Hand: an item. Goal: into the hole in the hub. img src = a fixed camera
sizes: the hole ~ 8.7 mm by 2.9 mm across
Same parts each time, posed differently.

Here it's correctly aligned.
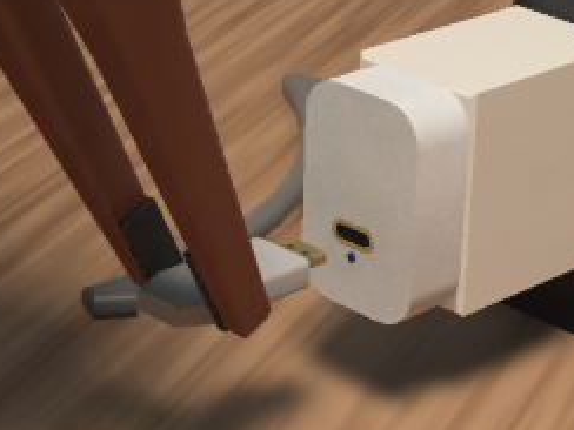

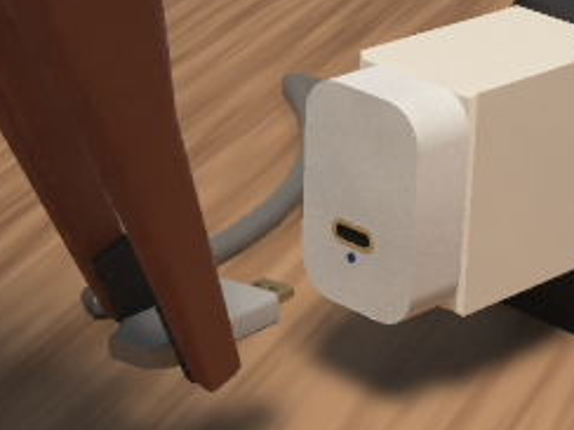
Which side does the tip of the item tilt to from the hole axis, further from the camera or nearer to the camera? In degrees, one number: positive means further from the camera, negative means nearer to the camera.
3
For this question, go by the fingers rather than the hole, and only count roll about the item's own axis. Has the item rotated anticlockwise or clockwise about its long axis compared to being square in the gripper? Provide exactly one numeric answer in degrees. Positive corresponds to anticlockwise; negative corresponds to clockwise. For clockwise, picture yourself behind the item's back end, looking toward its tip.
13
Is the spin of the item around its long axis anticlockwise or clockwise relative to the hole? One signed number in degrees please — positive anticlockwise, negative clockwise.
5
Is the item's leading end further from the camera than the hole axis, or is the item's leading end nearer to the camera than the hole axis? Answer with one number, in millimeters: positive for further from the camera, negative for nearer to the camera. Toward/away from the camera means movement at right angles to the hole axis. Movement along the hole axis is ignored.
1
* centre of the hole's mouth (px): (352, 235)

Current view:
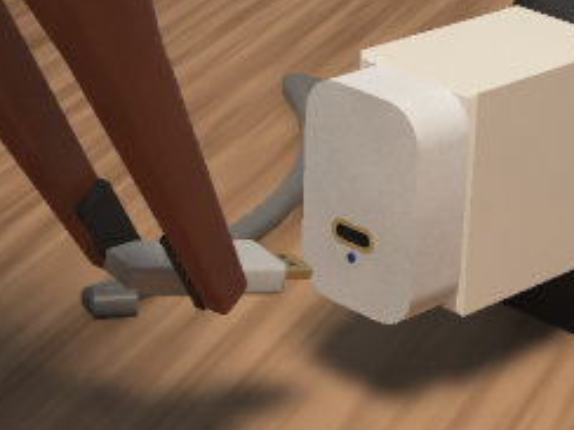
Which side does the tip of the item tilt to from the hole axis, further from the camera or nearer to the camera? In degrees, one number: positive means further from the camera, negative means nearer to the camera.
-8
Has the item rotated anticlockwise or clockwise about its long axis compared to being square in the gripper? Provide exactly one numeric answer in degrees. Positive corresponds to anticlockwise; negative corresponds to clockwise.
-3
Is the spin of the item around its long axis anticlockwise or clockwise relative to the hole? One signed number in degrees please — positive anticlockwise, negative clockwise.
0
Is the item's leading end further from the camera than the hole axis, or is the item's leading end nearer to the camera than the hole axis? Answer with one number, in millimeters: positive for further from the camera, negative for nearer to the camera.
2
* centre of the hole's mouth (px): (352, 235)

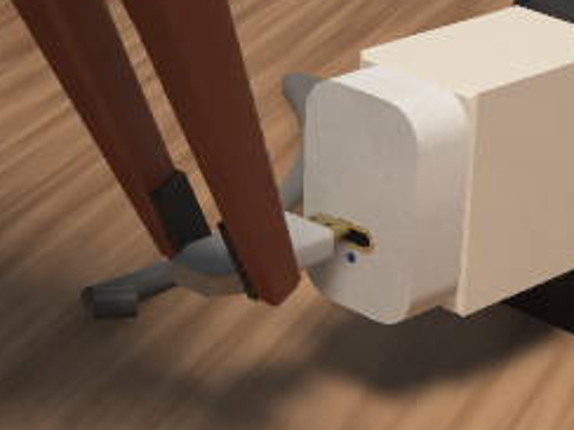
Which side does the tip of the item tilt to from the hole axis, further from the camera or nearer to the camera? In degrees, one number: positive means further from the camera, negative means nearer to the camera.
2
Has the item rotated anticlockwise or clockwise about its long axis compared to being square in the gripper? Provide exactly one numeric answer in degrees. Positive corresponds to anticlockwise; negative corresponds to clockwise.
0
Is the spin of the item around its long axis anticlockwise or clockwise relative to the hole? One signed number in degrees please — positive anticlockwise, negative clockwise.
0
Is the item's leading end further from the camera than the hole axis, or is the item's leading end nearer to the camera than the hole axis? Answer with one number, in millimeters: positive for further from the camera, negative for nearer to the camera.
3
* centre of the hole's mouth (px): (352, 235)

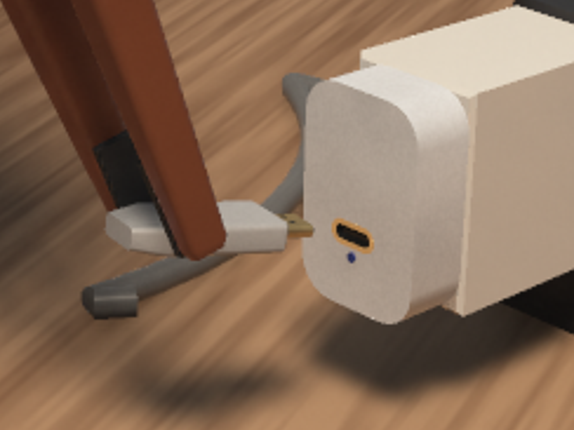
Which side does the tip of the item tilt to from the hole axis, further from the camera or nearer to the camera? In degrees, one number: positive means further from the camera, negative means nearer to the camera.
-8
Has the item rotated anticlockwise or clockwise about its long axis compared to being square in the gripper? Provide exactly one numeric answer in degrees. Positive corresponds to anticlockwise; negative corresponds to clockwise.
-10
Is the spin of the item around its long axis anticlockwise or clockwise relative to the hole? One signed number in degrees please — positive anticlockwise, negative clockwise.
2
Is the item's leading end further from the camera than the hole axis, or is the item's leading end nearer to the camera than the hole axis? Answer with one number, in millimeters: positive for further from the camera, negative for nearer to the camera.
-1
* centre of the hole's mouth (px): (352, 235)

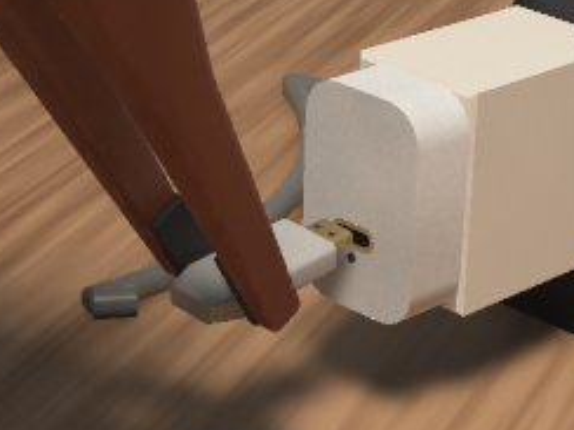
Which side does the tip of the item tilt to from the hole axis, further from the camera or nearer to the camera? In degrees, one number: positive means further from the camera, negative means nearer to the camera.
-3
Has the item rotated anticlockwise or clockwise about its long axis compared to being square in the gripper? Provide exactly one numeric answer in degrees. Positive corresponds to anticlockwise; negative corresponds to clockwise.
0
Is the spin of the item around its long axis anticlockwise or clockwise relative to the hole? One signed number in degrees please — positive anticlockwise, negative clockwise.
-4
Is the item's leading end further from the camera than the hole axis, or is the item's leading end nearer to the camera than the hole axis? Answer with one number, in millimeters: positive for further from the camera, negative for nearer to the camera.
1
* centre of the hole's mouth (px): (352, 235)

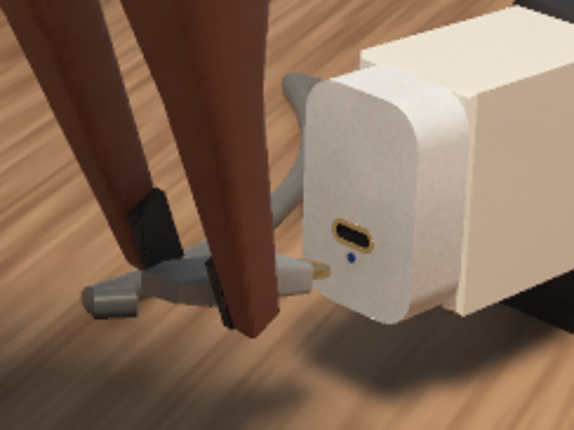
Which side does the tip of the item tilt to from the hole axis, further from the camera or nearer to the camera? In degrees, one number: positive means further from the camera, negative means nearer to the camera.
4
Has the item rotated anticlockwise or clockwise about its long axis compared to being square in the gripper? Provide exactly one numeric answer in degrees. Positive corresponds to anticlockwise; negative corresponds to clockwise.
18
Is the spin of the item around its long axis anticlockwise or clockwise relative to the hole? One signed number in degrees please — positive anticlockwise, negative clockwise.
8
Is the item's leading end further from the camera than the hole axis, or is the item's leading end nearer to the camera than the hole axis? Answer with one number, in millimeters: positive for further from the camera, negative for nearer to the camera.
2
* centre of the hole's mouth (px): (352, 235)

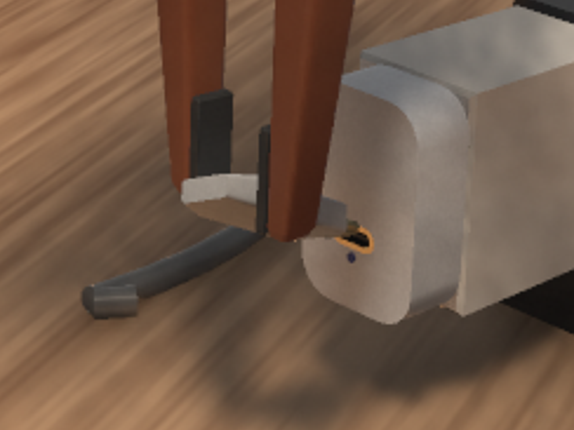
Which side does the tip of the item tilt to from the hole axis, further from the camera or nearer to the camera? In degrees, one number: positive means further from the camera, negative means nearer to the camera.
15
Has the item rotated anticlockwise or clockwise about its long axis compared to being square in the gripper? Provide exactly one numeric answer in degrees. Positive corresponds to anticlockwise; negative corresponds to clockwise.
25
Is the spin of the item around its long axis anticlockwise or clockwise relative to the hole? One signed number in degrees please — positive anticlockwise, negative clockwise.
24
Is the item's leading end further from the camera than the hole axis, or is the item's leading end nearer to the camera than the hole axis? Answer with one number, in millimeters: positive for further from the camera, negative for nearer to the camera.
-8
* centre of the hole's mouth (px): (352, 235)
